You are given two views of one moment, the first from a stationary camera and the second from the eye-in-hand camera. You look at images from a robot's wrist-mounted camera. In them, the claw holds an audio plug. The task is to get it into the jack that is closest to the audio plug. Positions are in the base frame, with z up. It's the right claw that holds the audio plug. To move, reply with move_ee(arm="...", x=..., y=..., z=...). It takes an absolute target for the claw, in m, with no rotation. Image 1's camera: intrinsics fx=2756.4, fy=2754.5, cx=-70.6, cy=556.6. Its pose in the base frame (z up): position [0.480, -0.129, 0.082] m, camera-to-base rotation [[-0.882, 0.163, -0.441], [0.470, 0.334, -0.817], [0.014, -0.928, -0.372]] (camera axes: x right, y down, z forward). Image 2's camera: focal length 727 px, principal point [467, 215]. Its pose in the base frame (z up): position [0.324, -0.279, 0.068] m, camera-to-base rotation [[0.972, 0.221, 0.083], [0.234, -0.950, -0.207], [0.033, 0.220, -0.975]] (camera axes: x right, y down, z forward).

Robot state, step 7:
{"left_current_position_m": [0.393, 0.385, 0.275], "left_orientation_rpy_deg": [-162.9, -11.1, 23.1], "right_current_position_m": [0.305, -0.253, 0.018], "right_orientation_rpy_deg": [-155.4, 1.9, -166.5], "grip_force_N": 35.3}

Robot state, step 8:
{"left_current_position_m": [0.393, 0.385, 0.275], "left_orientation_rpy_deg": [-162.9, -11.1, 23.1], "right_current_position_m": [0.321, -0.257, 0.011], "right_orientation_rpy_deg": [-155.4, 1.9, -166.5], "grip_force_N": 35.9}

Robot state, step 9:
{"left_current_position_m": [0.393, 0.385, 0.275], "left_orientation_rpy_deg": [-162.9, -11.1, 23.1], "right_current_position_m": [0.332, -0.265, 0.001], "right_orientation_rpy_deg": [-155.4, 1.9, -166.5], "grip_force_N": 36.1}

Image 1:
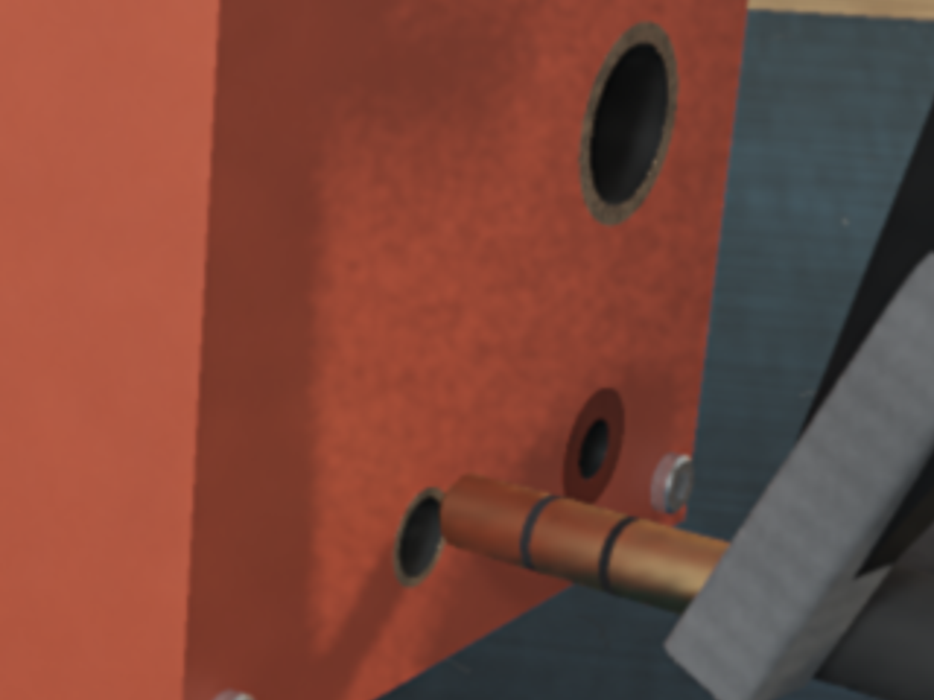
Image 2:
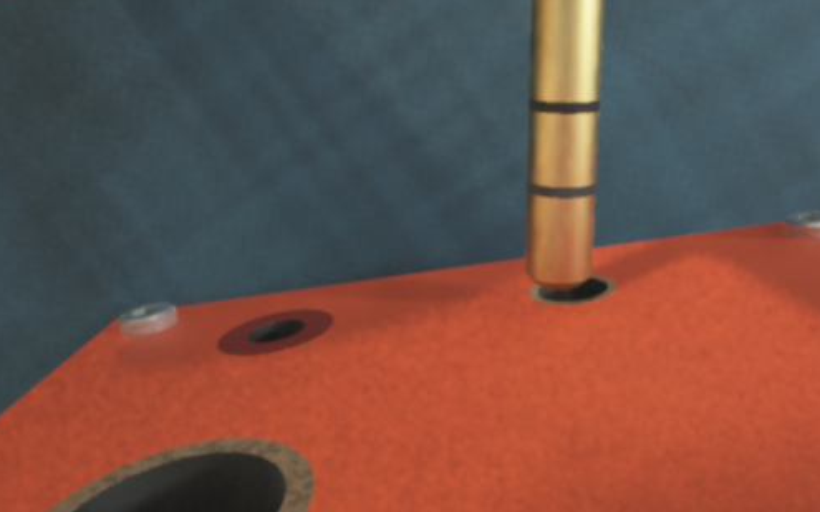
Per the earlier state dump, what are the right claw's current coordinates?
[0.332, -0.265, 0.001]
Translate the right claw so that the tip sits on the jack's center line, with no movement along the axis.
move_ee(arm="right", x=0.334, y=-0.264, z=-0.002)
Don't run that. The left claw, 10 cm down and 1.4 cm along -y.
move_ee(arm="left", x=0.393, y=0.371, z=0.175)
